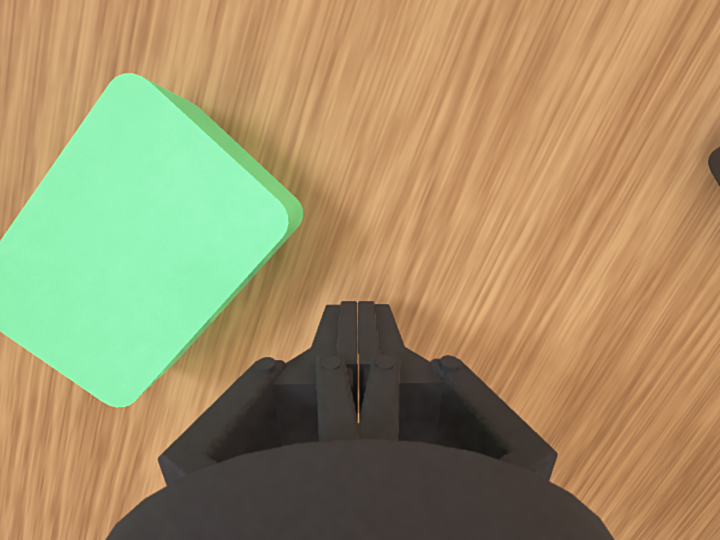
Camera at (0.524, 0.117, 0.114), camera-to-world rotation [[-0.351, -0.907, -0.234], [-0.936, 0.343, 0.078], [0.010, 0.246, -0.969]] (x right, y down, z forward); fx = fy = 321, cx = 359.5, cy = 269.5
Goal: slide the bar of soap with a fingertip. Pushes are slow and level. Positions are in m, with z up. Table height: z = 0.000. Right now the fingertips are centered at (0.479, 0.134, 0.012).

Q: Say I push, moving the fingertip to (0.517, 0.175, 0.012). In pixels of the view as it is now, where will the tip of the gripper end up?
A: (200, 273)

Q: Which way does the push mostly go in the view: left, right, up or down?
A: left

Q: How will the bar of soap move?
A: It slides along with almost no turn.
